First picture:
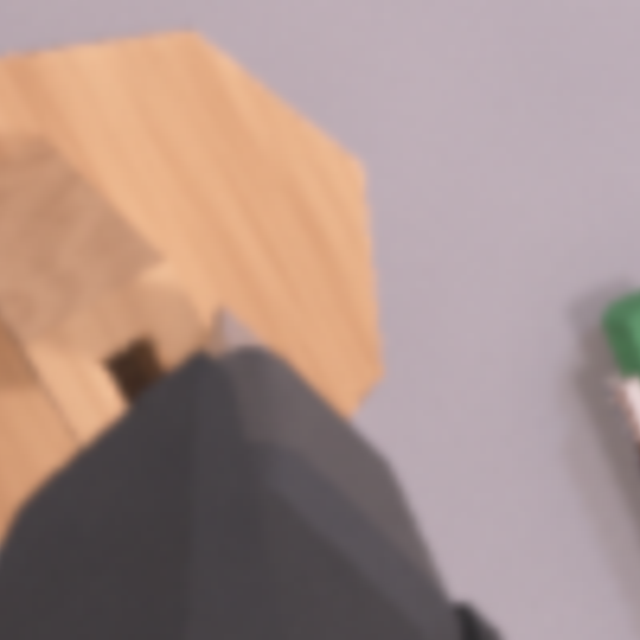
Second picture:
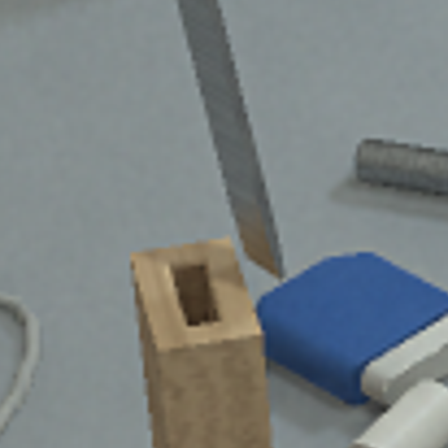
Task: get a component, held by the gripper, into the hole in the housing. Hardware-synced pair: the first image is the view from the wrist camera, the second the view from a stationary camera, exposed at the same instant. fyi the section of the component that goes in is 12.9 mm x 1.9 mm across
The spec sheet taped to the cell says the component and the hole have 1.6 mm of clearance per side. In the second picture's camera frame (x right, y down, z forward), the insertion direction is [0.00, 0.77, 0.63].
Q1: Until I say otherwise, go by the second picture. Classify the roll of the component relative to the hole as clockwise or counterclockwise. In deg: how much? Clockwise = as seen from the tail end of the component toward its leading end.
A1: Counterclockwise, 16 degrees
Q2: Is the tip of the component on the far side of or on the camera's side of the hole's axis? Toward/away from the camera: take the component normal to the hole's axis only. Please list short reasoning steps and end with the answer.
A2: The second picture: leading end at (266, 267), hole at (194, 292)
The first picture: leading end at (266, 353), hole at (165, 420)
Let g be the gap along the axis, d the offset away from the second picture's camera, and s the offset to the right in the second picture
s ≈ 11.2 mm
In the second picture it looks 2.8 mm out along the axis: 0.82 g + 0.57 d - 0.01 s = 2.8
In the first picture it looks 0.9 mm out along the axis: 0.32 g - 0.92 d + 0.23 s = 0.9
Solving: g = 1.8 mm, d = 2.5 mm
Final answer: Far side
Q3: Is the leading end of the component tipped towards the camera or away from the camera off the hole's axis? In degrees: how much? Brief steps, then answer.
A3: If it were straight, the component would be seen about 55° from end-on
It's seen about 68° from end-on
Its tail end leans 68 - 55 = 13° away from the camera, so its leading end points towards the camera
Final answer: Towards, 13 degrees
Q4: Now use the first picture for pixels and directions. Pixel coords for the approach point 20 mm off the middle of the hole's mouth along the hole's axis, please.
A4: (209, 477)
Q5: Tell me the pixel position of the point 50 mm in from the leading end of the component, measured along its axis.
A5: (276, 416)
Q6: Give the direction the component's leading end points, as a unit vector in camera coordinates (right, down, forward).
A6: [-0.03, -0.17, 0.98]
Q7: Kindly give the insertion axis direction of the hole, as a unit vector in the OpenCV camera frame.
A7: [-0.25, -0.30, 0.92]
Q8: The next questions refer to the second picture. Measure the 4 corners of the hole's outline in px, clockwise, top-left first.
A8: (169, 266), (202, 261), (220, 319), (187, 325)
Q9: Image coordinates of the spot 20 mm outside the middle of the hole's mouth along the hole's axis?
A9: (182, 183)
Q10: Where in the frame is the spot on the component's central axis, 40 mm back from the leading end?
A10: (203, 25)
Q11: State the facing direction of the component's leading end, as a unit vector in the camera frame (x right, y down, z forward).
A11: [0.18, 0.86, 0.47]
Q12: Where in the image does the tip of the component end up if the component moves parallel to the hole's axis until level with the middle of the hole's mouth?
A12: (266, 277)
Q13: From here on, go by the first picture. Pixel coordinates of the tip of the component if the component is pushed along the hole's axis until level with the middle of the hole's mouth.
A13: (262, 349)
